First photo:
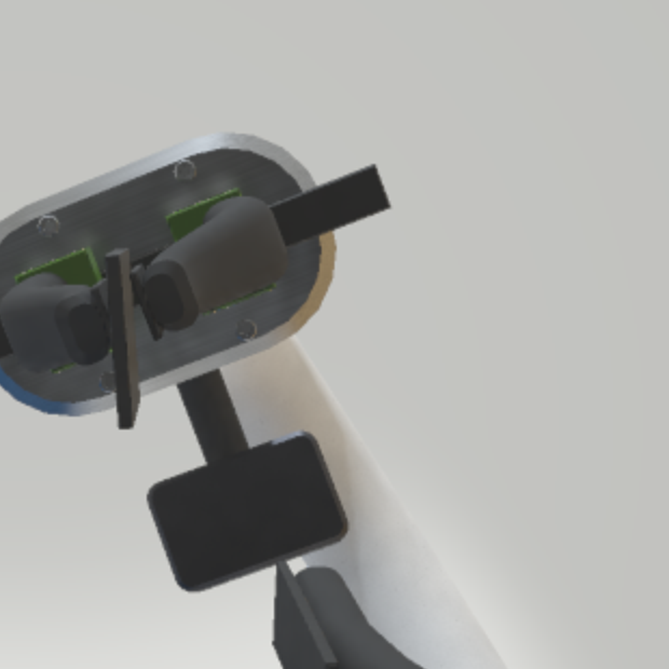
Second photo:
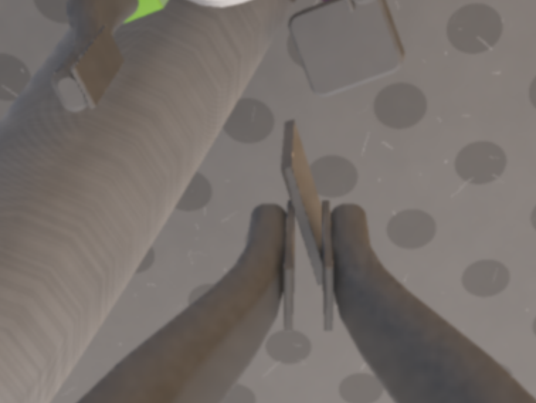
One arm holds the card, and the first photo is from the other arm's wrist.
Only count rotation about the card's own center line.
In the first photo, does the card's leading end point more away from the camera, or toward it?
toward
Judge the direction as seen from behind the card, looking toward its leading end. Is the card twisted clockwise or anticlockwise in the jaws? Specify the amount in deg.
anticlockwise, 17 degrees
